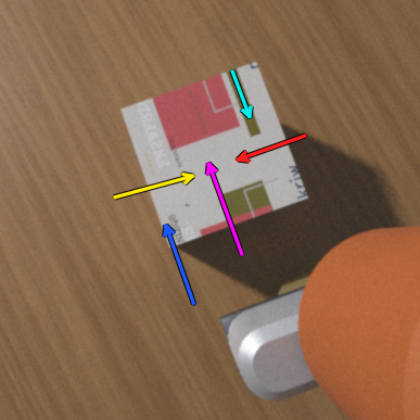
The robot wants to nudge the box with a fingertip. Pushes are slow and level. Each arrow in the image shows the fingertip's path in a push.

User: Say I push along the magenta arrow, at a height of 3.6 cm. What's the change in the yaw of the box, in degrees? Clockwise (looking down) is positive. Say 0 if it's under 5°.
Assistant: 0
